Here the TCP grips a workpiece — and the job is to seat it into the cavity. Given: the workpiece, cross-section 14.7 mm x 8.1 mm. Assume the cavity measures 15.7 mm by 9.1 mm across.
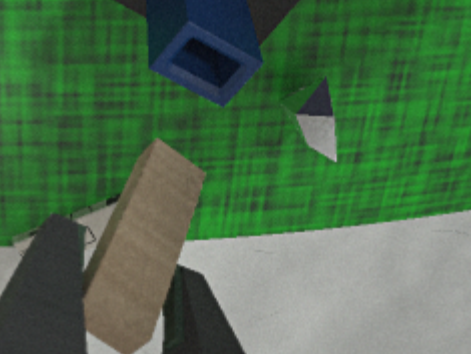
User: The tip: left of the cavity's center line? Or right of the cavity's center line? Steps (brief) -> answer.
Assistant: Tip at (172, 165), cavity at (206, 67)
Gap along the axis ≈ 20.8 mm
Pushed straight in, it lands at (168, 109)
Its miss has a component of 42.9 px left
Scale that way ≈ 3.97 px/mm
Offset = 42.9 / 3.97 = 10.8 mm
Answer: left
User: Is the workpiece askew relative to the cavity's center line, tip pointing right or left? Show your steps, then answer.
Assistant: Tip at (172, 165)
50 mm back along its center line: (111, 315)
If it were straight, that would be at (183, 345)
The difference has a component of 66.6 px left
At about 5.47 px/mm, that's 66.6 / 5.47 = 12.2 mm
Its tail end leans asin(12.2 / 50) = 14° that way, so its tip points right
Answer: right
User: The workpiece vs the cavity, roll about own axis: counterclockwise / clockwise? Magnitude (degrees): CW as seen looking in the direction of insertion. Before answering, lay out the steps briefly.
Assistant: Across its tip, its midline runs from (147, 147) to (196, 183)
Matched to the cavity, that would run from (147, 147) to (196, 183)
So it's rolled about 0°
Answer: 0 degrees
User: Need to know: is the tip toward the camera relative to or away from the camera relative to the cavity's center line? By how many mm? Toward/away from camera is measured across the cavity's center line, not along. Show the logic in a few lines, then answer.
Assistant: Tip at (172, 165), cavity at (206, 67)
Gap along the axis ≈ 20.8 mm
Pushed straight in, it lands at (168, 109)
Its miss has a component of 38.0 px away from the camera
Scale that way ≈ 3.12 px/mm
Offset = 38.0 / 3.12 = 12.2 mm
Answer: 12.2 mm away
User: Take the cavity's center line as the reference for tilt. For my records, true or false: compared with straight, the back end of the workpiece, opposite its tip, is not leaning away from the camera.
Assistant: True
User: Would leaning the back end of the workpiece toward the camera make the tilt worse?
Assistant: Yes
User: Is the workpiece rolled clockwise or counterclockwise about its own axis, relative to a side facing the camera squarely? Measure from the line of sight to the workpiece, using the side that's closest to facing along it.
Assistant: clockwise
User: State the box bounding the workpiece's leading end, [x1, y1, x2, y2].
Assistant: [137, 136, 207, 193]
